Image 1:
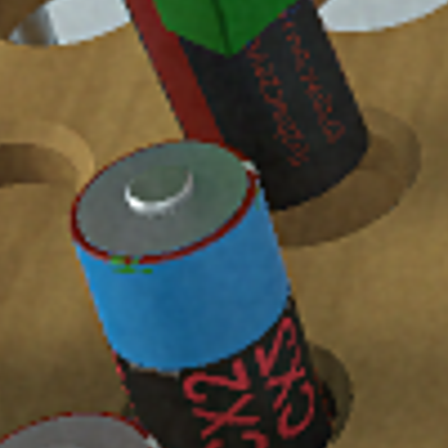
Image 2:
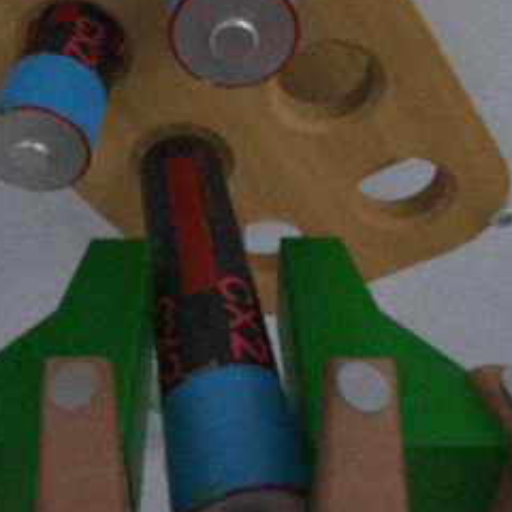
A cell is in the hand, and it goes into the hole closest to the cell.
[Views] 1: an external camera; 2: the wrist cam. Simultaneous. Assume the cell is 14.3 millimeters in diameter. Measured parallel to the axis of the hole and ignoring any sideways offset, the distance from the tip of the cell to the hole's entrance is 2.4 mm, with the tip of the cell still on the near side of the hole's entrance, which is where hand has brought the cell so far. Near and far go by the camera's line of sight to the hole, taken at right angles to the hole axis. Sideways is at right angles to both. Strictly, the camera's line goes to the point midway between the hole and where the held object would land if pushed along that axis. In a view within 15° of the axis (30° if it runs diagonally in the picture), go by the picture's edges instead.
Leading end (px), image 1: [291, 166]
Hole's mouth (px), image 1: [312, 174]
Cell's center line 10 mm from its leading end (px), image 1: [250, 72]
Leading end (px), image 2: [179, 165]
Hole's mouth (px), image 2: [181, 163]
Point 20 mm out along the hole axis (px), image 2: [175, 259]
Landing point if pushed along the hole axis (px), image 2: [180, 155]
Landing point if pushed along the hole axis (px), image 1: [297, 187]
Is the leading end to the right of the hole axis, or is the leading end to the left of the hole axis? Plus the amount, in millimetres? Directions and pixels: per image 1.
1.5 mm left
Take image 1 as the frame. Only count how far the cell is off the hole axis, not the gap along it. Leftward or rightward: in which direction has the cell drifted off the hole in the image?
Leftward
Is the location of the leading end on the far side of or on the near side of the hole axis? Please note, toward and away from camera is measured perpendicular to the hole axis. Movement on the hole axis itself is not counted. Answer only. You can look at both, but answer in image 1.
Near side
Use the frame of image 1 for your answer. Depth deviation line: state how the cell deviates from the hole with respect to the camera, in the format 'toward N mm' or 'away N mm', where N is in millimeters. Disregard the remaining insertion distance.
toward 1.2 mm
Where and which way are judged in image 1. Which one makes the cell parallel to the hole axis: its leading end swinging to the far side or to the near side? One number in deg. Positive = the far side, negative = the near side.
8.0
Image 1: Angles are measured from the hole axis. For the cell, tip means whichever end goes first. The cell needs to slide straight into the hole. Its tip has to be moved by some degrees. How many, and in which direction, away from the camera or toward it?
8.0 degrees, away from the camera.
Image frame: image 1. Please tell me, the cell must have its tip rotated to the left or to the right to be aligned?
To the left.
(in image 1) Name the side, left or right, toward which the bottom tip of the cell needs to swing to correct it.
left
